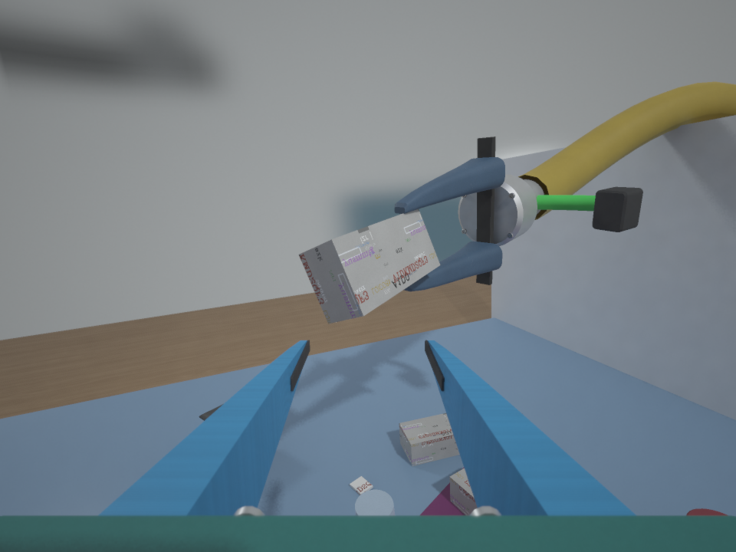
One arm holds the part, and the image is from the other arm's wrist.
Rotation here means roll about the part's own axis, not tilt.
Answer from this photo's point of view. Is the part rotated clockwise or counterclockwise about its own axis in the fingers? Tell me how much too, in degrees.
counterclockwise, 21°

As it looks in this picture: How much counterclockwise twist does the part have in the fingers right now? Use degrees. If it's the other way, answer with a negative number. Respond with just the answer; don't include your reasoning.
21

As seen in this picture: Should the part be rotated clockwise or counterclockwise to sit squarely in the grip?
clockwise
